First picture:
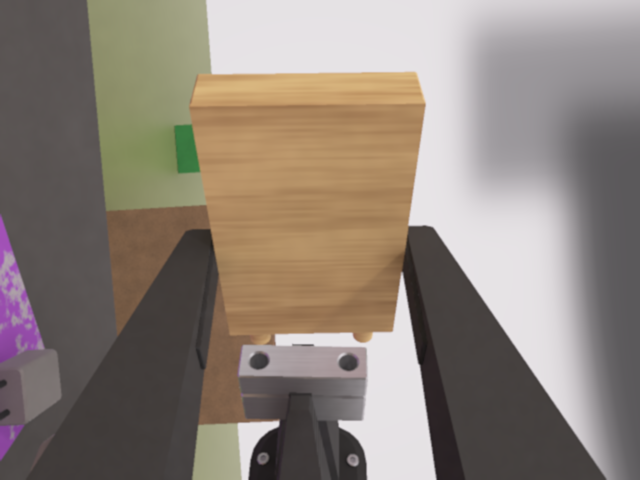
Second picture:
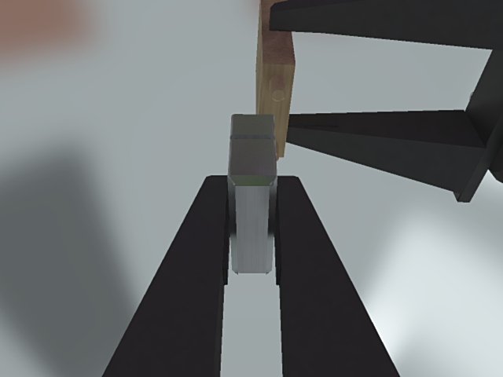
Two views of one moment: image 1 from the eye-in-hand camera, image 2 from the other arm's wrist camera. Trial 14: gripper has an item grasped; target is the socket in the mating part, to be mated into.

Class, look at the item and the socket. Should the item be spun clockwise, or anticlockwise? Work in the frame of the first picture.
clockwise

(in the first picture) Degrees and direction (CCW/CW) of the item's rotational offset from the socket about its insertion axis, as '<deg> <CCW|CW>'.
3 CCW

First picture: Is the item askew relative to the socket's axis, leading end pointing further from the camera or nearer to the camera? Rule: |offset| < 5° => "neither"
neither

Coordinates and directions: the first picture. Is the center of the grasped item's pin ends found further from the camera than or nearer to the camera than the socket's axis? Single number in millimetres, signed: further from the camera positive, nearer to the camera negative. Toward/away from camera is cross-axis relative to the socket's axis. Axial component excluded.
-7.0

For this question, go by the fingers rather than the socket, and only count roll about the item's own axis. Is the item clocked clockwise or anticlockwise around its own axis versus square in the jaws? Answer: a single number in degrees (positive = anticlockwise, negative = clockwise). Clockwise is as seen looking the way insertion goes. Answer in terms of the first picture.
0

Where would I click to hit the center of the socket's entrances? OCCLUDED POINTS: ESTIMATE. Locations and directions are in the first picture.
[303, 361]

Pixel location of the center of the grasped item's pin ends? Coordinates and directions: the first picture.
[311, 337]

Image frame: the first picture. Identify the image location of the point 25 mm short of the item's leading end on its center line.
[310, 265]

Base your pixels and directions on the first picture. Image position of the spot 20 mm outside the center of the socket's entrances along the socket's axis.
[301, 314]

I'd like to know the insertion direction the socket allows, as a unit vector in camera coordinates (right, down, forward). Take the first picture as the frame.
[0.00, 0.72, 0.70]

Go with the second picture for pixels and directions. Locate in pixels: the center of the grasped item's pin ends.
[274, 128]

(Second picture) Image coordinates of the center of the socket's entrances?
[252, 166]

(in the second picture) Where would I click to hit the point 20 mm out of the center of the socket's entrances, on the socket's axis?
[252, 122]

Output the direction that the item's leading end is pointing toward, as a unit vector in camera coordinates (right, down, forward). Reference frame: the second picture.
[0.00, 0.70, -0.71]

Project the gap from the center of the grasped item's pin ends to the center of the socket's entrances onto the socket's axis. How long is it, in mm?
20.2 mm

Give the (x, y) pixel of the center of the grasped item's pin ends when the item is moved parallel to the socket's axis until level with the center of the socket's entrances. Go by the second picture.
[277, 173]

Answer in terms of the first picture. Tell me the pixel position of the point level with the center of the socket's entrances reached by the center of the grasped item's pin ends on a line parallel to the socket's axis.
[312, 383]

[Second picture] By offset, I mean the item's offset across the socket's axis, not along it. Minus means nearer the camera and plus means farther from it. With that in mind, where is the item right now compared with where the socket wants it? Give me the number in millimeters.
+2.9 mm
